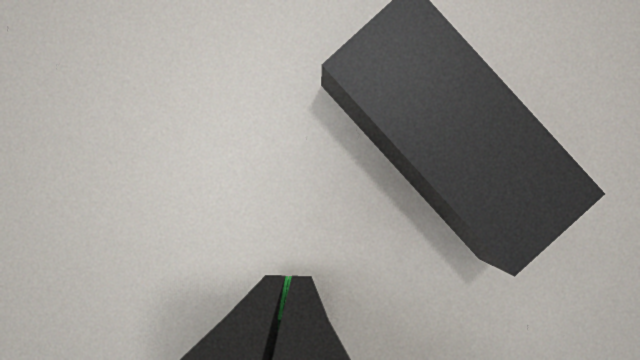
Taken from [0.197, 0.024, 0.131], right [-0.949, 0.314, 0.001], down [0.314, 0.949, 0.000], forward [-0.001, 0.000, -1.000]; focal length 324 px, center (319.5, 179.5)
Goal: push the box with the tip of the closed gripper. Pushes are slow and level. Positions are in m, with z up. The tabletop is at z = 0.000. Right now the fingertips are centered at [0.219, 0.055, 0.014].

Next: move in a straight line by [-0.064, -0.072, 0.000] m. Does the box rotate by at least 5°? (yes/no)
yes

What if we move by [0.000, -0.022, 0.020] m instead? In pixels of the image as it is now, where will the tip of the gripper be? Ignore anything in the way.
[259, 233]

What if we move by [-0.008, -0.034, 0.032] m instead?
[264, 185]

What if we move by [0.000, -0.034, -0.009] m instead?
[263, 191]

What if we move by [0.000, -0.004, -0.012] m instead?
[288, 262]
